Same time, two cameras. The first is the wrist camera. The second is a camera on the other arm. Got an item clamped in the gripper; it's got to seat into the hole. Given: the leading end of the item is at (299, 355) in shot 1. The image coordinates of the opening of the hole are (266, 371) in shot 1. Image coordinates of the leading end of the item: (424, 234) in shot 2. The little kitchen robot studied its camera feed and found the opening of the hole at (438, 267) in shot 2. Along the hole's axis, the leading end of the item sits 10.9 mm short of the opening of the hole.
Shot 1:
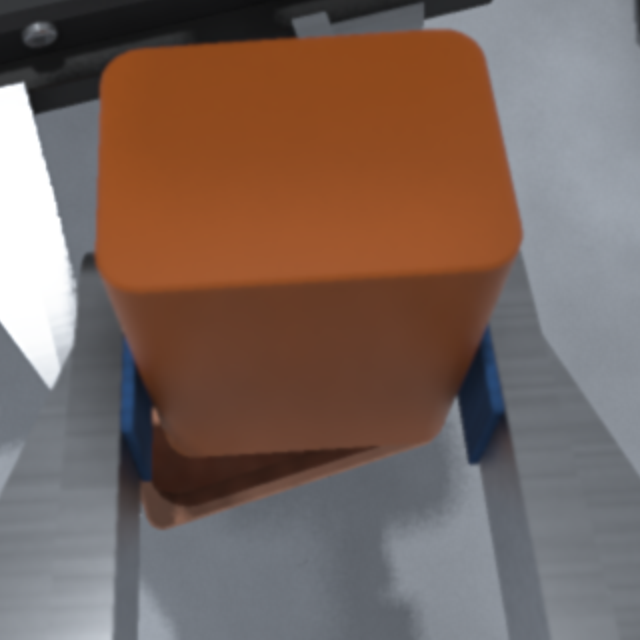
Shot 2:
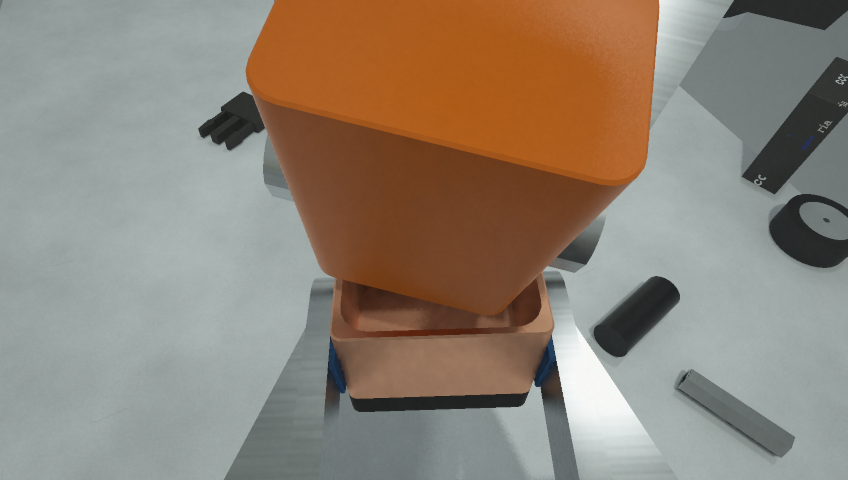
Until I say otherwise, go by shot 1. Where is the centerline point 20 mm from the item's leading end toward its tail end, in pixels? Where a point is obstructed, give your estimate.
(299, 289)
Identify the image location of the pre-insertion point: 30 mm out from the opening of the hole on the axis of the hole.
(308, 357)
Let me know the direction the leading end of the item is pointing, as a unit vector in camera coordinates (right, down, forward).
[0.05, 0.52, 0.86]
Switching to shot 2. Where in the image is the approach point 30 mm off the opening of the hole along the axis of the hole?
(441, 145)
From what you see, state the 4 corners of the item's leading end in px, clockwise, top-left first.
(351, 155), (526, 198), (504, 320), (312, 272)
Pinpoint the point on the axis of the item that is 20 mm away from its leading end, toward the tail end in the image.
(435, 180)
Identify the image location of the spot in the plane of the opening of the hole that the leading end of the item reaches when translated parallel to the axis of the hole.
(424, 270)
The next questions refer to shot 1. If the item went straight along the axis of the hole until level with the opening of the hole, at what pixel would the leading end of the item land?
(285, 361)
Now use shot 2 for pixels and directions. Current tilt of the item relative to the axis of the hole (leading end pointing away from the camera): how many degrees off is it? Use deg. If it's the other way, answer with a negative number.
18
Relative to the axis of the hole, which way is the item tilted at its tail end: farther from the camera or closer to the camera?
closer
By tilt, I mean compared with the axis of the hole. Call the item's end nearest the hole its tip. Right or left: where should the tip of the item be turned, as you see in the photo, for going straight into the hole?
right
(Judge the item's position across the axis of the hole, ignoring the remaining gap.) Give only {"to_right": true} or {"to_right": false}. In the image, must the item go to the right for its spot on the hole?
{"to_right": true}
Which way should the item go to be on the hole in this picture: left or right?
right
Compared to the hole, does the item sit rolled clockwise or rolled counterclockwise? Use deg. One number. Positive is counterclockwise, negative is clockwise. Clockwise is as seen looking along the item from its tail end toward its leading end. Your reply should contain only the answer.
-15
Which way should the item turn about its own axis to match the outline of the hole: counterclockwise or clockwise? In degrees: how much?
15° counterclockwise
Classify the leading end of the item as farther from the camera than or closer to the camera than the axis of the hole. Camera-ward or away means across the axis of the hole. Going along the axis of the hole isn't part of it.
closer
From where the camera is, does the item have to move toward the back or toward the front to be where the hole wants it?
back
